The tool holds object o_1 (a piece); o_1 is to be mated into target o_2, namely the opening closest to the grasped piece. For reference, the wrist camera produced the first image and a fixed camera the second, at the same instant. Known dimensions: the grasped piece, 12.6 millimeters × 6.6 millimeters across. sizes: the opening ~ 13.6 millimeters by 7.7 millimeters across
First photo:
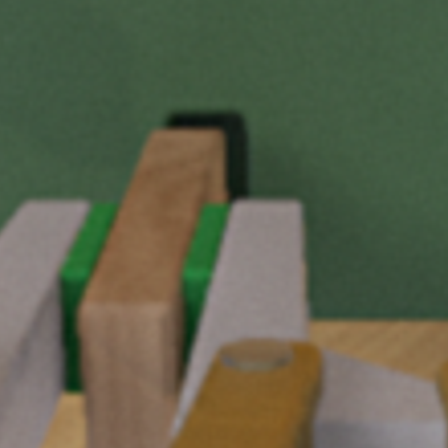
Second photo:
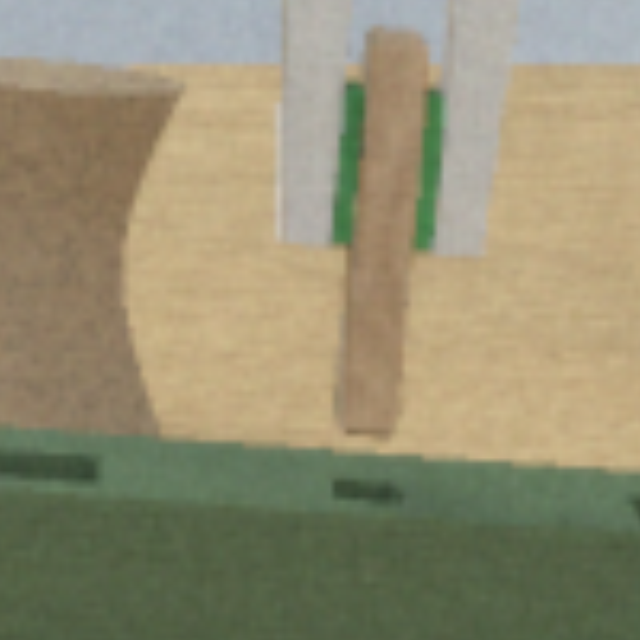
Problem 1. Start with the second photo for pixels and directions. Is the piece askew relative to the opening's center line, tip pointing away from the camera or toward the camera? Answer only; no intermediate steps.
away
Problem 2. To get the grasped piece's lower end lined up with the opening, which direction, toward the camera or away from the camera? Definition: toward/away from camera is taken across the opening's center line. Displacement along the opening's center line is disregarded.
toward
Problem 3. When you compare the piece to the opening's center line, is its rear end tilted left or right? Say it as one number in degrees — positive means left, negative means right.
0
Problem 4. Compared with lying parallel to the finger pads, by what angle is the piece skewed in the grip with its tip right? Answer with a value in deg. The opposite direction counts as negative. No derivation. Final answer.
0
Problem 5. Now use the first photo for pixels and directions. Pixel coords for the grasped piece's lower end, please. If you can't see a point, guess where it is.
[189, 194]
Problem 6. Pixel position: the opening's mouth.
[207, 183]
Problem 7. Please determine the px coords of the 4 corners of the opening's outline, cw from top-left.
[164, 113], [246, 113], [248, 251], [168, 251]
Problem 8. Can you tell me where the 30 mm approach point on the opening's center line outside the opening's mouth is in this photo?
[174, 285]
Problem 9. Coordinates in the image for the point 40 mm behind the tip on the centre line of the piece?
[136, 360]
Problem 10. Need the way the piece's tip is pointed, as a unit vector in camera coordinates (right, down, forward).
[0.00, -0.31, 0.95]
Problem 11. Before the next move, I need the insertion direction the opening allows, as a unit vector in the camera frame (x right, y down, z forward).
[0.00, -0.28, 0.96]
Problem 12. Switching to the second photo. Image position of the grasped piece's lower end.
[364, 426]
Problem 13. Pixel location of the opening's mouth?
[367, 488]
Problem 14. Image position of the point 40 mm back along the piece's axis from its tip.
[394, 80]
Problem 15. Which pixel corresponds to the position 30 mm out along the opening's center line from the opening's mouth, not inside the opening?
[390, 229]
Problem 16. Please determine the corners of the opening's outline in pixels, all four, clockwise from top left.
[330, 475], [397, 480], [405, 502], [337, 497]
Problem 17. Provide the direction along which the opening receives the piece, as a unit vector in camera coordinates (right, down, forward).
[-0.09, 0.99, 0.13]
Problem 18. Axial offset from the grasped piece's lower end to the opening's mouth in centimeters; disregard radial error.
0.70 cm
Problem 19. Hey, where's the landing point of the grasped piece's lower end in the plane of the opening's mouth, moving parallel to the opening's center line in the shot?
[358, 486]
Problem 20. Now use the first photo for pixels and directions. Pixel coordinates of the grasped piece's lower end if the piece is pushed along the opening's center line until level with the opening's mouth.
[196, 173]
